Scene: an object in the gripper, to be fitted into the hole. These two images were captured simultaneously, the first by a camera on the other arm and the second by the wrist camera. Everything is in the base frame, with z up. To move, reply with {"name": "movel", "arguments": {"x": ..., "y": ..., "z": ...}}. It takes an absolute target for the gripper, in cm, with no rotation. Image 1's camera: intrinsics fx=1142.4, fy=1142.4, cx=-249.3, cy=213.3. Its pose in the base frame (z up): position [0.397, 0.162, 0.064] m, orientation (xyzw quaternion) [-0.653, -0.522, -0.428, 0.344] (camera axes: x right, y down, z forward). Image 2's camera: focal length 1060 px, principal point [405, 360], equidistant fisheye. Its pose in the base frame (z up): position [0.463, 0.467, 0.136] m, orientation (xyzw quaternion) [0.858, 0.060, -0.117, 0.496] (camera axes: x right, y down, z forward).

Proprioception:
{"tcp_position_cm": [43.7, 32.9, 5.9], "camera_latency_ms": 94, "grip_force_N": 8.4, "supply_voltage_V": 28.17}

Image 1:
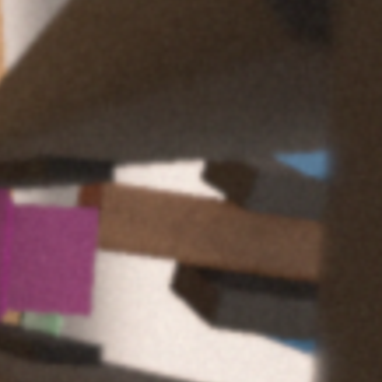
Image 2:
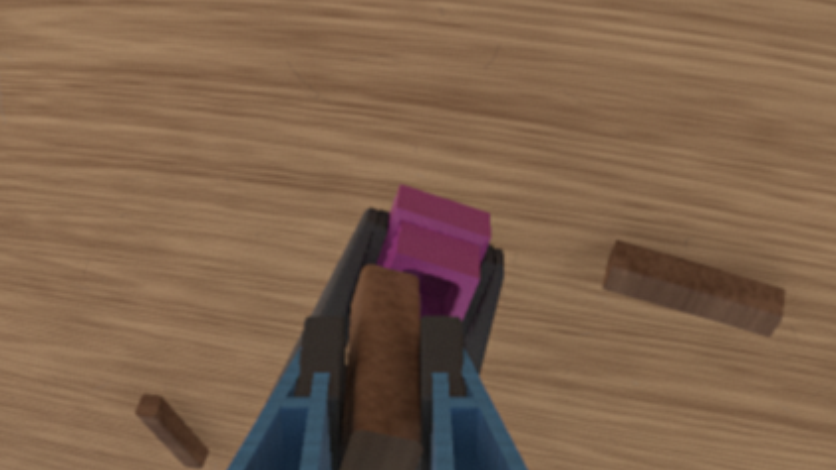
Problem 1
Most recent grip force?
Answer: 8.4 N
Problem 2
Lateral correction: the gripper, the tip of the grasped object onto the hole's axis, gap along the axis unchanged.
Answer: {"name": "movel", "arguments": {"x": 44.3, "y": 32.8, "z": 5.8}}
